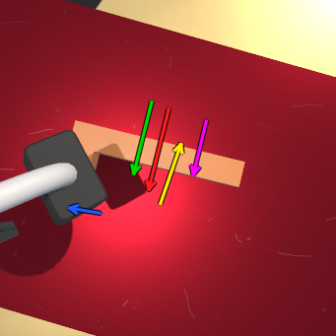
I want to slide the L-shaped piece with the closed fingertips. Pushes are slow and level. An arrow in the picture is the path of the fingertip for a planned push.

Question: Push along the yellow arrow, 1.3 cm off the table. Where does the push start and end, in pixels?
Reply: From [160, 203] to [180, 144]

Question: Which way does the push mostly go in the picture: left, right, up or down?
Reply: up

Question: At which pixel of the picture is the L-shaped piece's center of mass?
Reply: [136, 161]

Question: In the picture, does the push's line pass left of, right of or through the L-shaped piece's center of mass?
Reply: Right of it

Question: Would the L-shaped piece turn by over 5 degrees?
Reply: Yes
